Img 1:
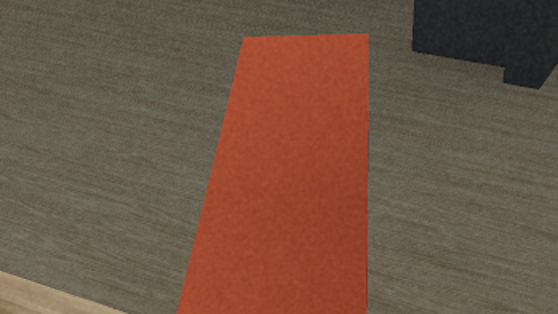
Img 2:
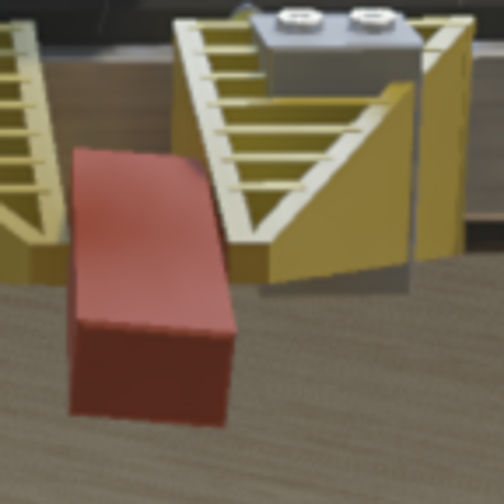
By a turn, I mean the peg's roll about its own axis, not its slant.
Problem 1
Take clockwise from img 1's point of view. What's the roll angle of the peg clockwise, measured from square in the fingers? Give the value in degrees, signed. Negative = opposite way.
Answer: -4
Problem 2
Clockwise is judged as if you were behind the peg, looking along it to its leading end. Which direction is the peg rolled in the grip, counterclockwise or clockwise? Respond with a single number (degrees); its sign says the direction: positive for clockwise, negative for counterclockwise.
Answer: -4
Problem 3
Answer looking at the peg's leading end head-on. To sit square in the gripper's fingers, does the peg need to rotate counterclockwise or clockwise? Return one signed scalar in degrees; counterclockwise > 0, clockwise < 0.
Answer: 4
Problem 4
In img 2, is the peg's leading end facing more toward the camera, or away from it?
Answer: toward
